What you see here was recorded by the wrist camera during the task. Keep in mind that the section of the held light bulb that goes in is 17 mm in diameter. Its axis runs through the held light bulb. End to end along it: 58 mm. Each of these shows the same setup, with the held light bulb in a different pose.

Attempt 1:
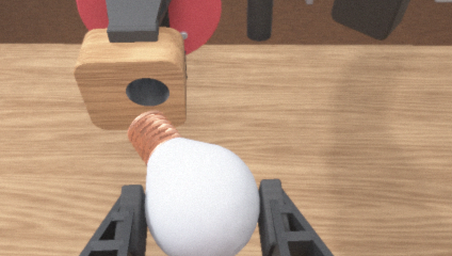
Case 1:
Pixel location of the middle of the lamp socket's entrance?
(147, 92)
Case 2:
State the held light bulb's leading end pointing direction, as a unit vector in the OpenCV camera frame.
[-0.60, -0.54, 0.60]
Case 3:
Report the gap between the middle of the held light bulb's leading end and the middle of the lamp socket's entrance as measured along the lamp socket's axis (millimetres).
11.6 mm

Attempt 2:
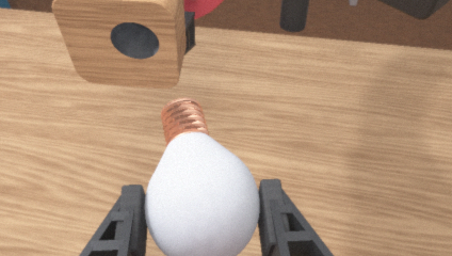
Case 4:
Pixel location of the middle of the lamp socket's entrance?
(134, 41)
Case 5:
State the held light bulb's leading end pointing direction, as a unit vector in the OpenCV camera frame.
[-0.25, -0.69, 0.68]
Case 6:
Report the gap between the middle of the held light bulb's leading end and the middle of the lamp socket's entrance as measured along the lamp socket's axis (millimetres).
5.9 mm

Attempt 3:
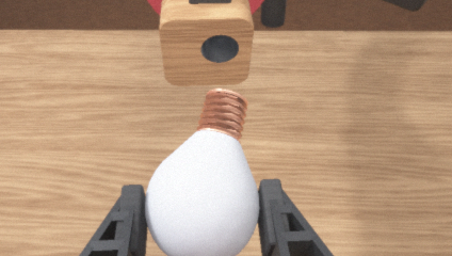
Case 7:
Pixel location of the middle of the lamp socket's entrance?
(219, 49)
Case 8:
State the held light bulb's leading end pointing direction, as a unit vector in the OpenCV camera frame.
[0.23, -0.84, 0.50]
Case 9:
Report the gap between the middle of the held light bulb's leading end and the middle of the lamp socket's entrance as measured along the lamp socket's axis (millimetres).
32.8 mm

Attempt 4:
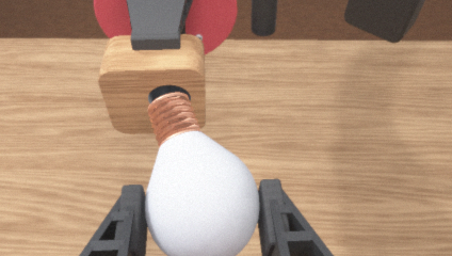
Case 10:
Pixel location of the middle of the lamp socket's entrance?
(169, 98)
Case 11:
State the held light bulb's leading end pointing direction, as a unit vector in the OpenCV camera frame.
[-0.36, -0.78, 0.51]
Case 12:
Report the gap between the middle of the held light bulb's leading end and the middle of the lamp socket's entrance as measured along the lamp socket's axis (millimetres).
7.1 mm

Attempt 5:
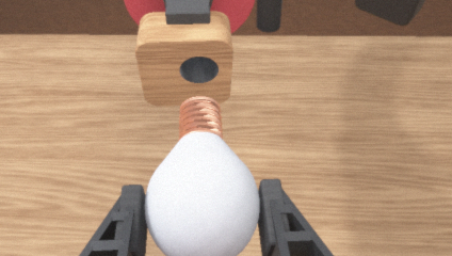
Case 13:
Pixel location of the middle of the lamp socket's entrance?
(199, 70)
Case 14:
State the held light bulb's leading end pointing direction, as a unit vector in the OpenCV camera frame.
[-0.05, -0.71, 0.70]
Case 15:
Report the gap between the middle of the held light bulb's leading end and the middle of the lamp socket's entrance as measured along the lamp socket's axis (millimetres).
21.2 mm

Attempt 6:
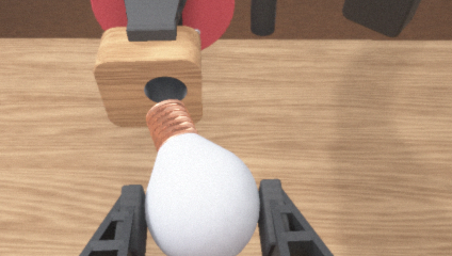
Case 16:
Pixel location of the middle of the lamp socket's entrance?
(165, 90)
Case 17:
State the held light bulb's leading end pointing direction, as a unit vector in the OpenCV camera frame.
[-0.40, -0.67, 0.62]
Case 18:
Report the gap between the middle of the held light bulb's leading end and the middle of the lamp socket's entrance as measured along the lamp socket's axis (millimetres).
8.9 mm
